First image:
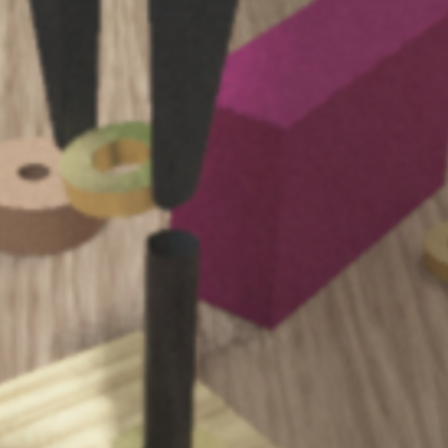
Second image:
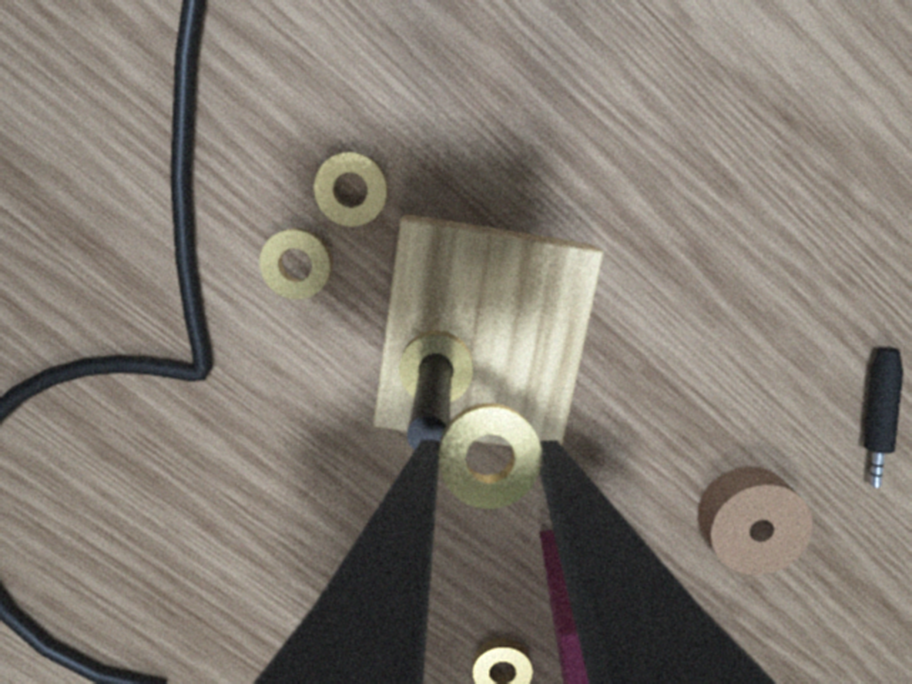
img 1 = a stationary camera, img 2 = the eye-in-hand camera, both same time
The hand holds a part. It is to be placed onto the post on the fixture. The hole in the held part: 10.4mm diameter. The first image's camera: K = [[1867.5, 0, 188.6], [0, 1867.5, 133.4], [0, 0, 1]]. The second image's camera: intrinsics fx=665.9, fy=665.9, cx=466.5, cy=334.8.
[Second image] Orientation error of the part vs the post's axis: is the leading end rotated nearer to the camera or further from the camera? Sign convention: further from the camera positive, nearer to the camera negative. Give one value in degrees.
+10
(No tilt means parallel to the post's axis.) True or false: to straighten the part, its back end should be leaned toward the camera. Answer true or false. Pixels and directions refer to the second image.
false
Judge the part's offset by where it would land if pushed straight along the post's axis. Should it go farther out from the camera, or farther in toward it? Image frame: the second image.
Farther in toward the camera, 1.0 mm.
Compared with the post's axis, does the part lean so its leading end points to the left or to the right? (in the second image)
left
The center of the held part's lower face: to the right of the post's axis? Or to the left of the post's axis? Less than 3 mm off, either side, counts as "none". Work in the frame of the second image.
right
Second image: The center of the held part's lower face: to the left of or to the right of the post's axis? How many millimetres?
right, 13.2 mm
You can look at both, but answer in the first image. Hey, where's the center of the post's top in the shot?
(172, 243)
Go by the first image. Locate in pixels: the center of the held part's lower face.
(125, 181)
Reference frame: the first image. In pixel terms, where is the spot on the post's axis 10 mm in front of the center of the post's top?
(173, 193)
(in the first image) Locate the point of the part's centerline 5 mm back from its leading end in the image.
(120, 158)
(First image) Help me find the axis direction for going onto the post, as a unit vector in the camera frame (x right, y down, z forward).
[-0.03, 0.87, 0.49]
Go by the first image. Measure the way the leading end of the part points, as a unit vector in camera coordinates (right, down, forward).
[0.14, 0.82, 0.56]
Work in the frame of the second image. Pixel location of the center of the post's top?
(428, 435)
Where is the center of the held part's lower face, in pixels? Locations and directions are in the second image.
(488, 451)
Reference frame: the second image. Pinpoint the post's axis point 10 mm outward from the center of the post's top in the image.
(425, 454)
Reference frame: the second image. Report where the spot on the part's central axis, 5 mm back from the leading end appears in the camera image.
(490, 458)
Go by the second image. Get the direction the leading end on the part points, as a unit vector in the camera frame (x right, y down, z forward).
[-0.06, -0.09, 0.99]
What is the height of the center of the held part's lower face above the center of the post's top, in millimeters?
5.9 mm
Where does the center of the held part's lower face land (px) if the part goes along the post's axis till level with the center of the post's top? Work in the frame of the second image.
(487, 440)
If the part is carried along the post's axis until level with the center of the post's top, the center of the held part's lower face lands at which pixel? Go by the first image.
(125, 210)
